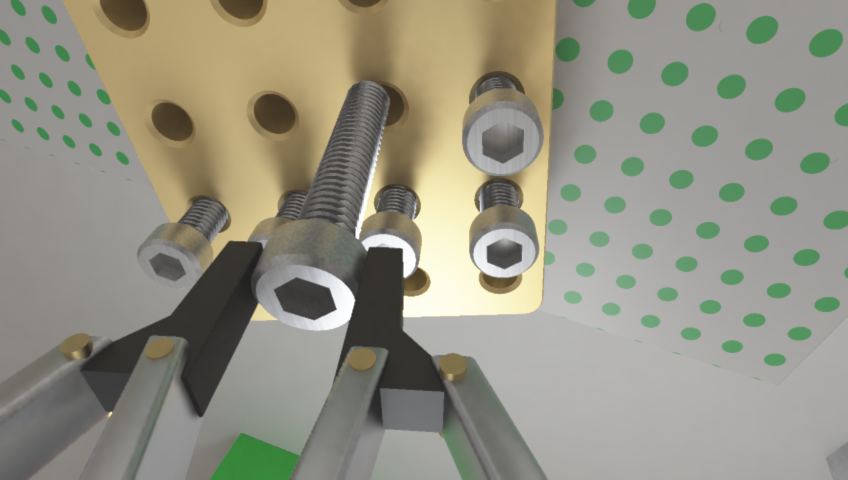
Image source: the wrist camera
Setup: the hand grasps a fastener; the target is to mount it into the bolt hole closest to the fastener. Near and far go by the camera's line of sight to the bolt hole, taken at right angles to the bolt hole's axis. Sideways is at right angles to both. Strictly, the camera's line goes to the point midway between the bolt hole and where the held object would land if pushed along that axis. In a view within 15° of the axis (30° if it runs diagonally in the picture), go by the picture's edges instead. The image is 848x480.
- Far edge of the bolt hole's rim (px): x=374, y=126
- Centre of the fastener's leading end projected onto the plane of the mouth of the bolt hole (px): x=371, y=94
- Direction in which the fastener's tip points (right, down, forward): [0.06, -0.67, 0.74]
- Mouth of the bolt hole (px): x=381, y=108
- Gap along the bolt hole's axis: 6.0 mm
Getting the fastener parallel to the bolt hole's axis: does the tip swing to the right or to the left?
Right
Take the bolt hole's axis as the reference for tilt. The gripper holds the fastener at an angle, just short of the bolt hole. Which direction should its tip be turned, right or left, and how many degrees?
Right, 3.0 degrees
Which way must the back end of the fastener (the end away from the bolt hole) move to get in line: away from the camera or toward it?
Toward it
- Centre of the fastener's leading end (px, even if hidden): x=368, y=100
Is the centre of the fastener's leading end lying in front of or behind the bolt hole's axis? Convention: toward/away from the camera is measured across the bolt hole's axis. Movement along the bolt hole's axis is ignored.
In front
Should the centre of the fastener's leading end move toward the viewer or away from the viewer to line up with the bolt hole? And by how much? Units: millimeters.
Away, 3.0 mm
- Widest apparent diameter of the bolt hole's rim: 44 px
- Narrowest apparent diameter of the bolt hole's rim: 41 px
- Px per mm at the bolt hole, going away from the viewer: 2.5
